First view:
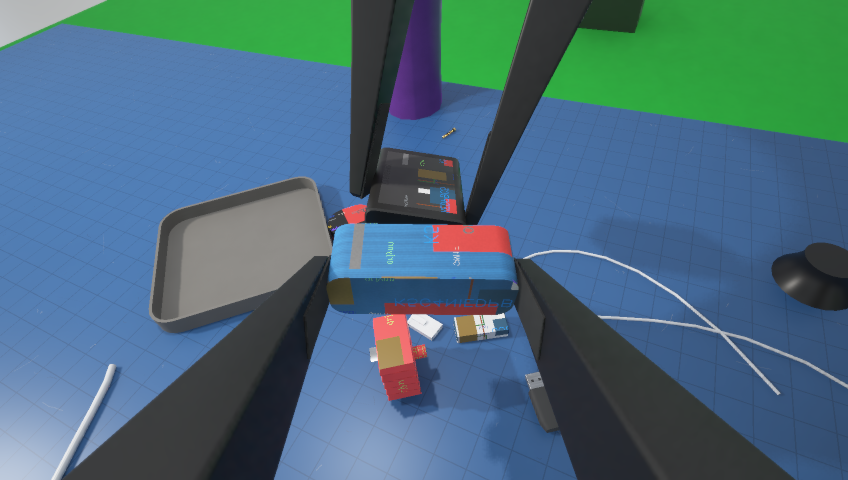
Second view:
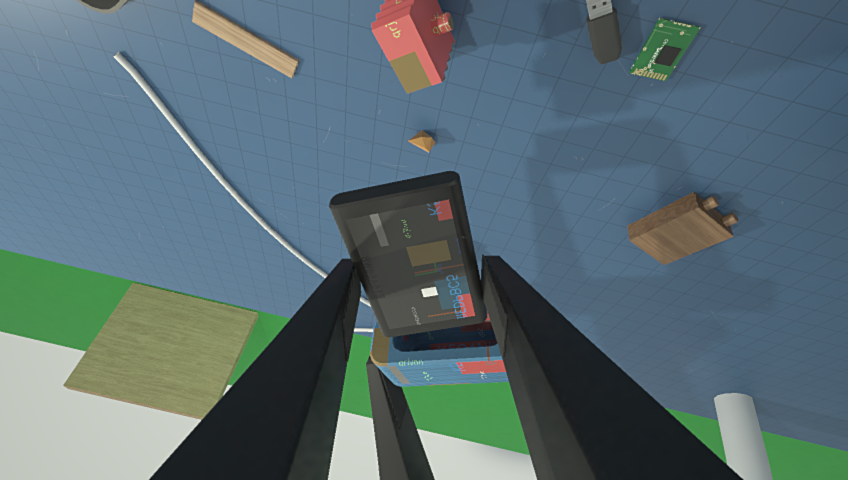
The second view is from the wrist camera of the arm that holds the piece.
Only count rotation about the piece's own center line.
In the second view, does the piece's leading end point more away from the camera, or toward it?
Away
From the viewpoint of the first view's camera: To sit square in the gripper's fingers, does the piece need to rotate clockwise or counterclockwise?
Clockwise
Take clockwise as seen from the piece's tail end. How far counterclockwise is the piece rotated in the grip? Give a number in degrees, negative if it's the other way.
-2
